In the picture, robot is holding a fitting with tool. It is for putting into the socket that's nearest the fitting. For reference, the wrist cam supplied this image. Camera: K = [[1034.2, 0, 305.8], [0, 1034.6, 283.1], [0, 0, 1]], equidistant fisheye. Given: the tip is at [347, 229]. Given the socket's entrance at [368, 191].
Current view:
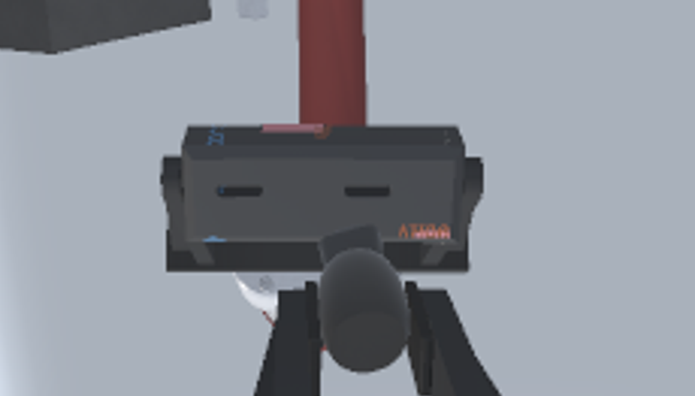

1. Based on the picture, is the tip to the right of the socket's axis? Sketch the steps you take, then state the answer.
Tip at [347, 229], socket at [368, 191]
Gap along the axis ≈ 19.2 mm
Pushed straight in, it lands at [344, 192]
Its miss has a component of 23.4 px left
Scale that way ≈ 4.48 px/mm
Offset = 23.4 / 4.48 = 5.2 mm
Answer: No

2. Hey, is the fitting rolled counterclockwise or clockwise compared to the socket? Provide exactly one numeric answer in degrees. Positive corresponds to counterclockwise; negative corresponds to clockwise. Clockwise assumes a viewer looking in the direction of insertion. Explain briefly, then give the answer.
Across its tip, its midline runs from [336, 232] to [359, 226]
Matched to the socket, that would run from [336, 229] to [359, 229]
So it's rolled about 16° counterclockwise
Answer: 16

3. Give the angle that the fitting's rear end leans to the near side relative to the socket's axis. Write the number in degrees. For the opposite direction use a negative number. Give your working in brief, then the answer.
Tip at [347, 229]
50 mm back along its center line: [365, 329]
If it were straight, that would be at [358, 358]
The difference has a component of 27.4 px to the near side
At about 5.23 px/mm, that's 27.4 / 5.23 = 5.2 mm
Its rear end leans asin(5.2 / 50) = 6° that way, so its tip points to the far side
Answer: 6

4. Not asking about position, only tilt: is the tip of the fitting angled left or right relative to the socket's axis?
Left

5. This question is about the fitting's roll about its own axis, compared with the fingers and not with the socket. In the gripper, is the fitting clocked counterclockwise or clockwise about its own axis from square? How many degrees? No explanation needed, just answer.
16° counterclockwise
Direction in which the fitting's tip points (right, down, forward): [-0.02, -0.37, 0.93]
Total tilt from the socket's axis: 6°
